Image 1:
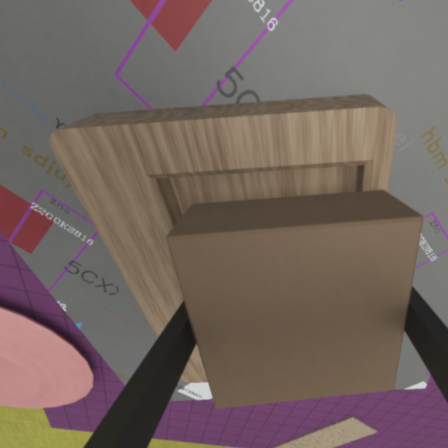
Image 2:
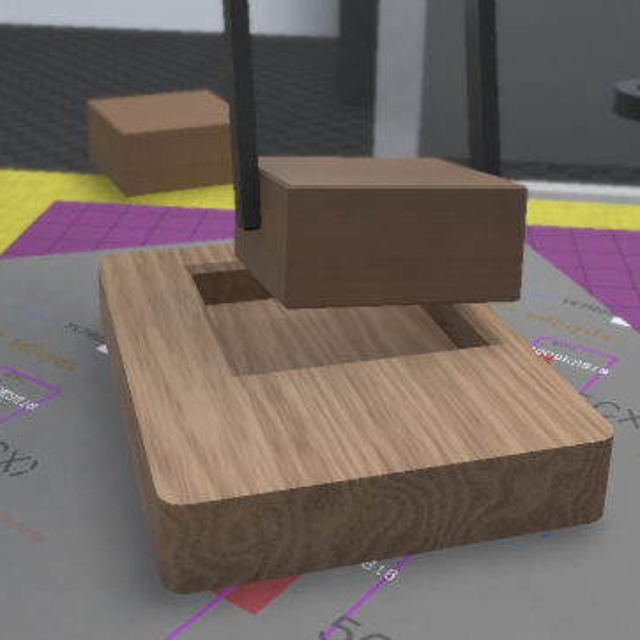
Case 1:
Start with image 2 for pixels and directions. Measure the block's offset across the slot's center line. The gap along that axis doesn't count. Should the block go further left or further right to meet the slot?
left

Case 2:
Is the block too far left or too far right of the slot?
right

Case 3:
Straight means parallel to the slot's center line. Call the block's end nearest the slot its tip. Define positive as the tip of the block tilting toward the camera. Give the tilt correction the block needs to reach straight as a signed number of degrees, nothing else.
-11

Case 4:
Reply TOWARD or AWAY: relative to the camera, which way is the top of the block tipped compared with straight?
AWAY

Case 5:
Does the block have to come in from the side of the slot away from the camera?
No

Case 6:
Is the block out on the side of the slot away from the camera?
No

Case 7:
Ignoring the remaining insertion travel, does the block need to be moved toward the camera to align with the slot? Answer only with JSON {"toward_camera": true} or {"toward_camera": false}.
{"toward_camera": false}
